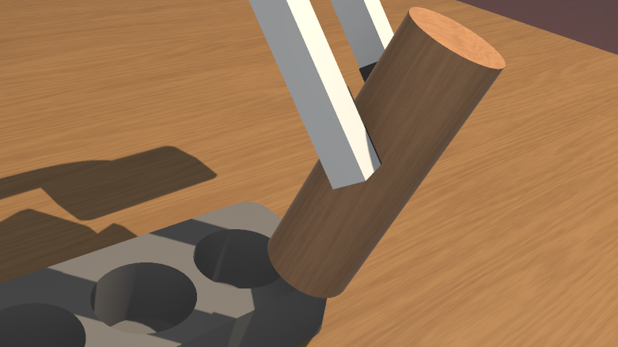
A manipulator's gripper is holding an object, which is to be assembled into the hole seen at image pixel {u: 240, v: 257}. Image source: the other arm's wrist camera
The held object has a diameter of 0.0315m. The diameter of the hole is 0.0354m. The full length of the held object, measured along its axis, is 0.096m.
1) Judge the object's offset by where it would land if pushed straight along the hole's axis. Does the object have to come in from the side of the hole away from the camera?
No

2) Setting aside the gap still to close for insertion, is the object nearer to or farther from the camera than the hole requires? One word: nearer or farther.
nearer

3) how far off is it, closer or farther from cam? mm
closer, 10.4 mm

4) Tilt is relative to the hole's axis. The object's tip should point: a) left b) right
b

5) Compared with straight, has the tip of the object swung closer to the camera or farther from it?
farther

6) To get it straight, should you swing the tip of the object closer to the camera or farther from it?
closer

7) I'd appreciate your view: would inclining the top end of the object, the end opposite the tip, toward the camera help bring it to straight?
No

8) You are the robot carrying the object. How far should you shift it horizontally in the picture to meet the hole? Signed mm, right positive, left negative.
-24.5 mm

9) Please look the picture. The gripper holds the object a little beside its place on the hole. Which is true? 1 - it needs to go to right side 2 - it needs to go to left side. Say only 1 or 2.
2
